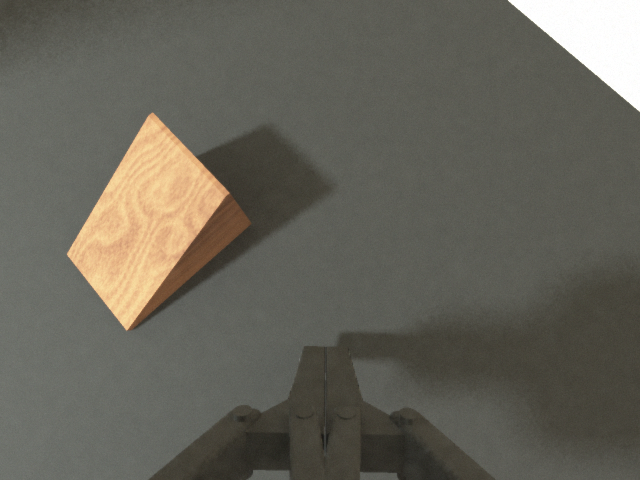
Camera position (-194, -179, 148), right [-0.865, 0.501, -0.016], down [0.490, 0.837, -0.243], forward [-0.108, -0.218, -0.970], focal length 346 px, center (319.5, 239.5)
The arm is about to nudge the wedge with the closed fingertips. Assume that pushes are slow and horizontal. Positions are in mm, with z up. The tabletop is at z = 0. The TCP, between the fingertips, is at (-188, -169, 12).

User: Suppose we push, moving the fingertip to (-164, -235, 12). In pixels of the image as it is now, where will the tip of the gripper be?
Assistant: (192, 239)

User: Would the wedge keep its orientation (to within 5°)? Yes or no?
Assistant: Yes
